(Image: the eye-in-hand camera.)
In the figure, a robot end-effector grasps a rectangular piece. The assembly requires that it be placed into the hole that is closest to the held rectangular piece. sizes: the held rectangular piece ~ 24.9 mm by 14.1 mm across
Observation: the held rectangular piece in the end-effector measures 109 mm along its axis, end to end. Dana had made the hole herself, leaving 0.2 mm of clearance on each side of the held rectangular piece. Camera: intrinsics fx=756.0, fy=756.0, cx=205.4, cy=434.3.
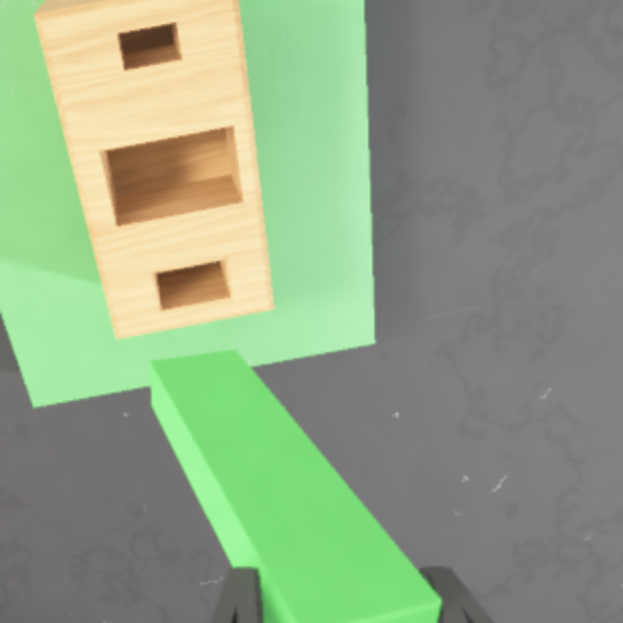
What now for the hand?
Tilt the rectangular piece's tail end 11 degrees left and 2 degrees away from the camera, pivoting on its tip. Twist it 9 degrees counterclockwise, as seen from its tail end. Move the rectangular piece 5.3 mm right. Then push it straight in.
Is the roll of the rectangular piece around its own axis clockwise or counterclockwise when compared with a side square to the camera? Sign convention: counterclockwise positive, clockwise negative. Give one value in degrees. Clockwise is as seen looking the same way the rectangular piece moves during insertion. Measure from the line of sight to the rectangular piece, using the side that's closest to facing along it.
-28
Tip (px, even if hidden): [193, 376]
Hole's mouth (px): [193, 286]
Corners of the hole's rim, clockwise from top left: [153, 274], [225, 260], [231, 298], [161, 312]
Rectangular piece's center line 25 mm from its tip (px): [219, 417]
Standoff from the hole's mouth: 61.4 mm
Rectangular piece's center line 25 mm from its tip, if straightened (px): [201, 425]
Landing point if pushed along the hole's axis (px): [178, 289]
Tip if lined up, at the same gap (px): [211, 373]
